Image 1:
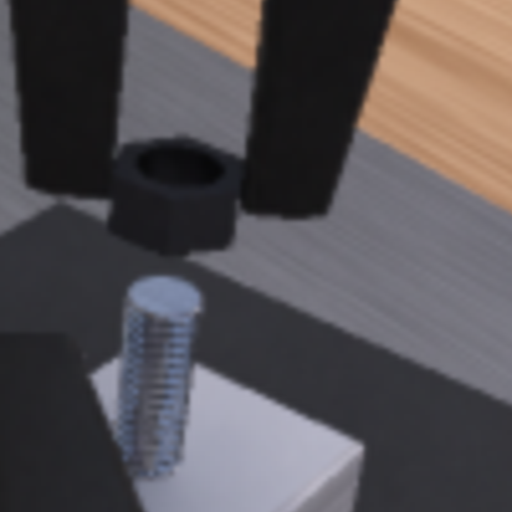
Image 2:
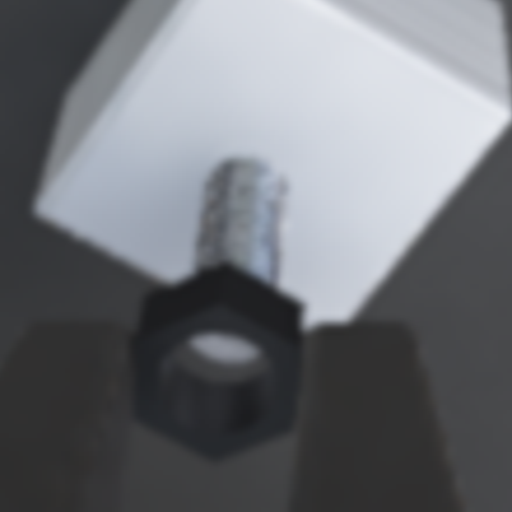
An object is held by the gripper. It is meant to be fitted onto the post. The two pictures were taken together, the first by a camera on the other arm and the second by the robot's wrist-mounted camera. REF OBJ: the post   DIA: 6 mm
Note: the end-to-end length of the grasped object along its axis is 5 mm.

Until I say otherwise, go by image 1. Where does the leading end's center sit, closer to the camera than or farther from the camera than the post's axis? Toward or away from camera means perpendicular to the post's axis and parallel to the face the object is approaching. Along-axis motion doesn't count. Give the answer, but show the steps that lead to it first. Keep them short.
Image 1: leading end at [173, 225], post at [165, 295]
Image 2: leading end at [224, 335], post at [230, 325]
Let g be the gap along the axis, d the offset away from image 1's camera, and s the offset to the right in image 1
s ≈ -0.1 mm
In image 1 it looks 5.4 mm out along the axis: 0.84 g + 0.54 d = 5.4
In image 2 it looks 0.6 mm out along the axis: 0.59 g - 0.8 d - 0.08 s = 0.6
Solving: g = 4.7 mm, d = 2.7 mm
Answer: farther
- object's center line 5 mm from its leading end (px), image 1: [179, 167]
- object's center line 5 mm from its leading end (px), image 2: [217, 384]
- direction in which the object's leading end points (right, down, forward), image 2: [0.00, -0.43, 0.90]
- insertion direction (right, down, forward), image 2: [0.00, -0.46, 0.89]
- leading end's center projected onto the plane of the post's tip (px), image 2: [229, 289]
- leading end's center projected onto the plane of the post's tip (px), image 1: [167, 277]
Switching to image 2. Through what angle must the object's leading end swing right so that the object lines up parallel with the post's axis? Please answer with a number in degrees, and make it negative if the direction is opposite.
0
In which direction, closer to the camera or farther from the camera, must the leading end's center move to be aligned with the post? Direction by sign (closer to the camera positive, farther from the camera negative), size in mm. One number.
-2.7
